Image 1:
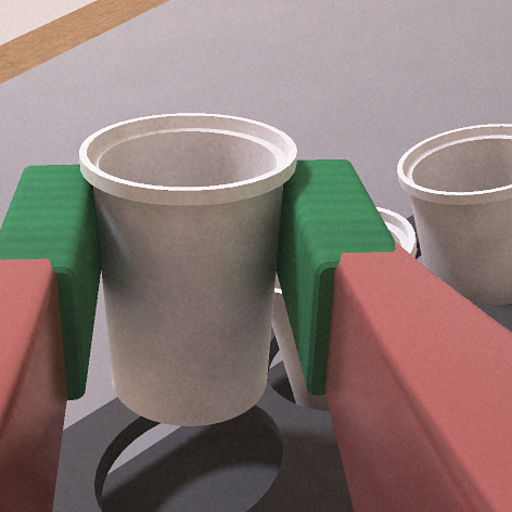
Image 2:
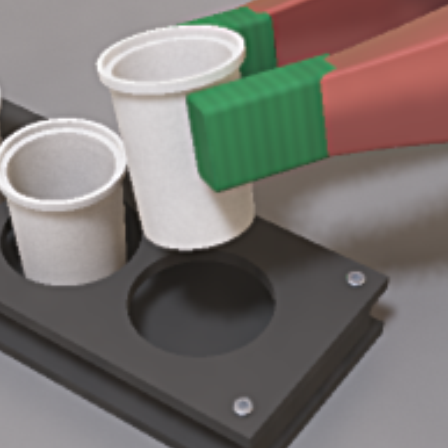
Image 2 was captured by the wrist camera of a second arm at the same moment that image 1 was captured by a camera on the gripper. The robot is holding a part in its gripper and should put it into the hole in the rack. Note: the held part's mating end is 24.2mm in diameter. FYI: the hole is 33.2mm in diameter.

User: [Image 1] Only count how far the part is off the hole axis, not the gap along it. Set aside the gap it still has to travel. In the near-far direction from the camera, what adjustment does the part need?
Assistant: Move it farther from the camera.
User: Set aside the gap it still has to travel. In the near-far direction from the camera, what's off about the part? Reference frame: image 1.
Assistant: It's too near the camera.
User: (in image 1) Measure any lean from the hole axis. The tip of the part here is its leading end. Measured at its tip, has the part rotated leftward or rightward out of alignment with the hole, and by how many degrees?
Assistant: Leftward, 15°
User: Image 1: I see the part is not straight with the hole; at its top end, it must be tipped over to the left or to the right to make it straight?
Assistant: It must be tipped to the left.
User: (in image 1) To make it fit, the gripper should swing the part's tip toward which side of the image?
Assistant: Right
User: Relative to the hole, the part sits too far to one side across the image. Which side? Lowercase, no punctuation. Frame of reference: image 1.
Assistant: right
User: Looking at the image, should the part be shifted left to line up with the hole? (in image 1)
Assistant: Yes
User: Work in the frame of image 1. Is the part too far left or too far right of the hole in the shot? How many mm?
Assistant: Right, 5 mm
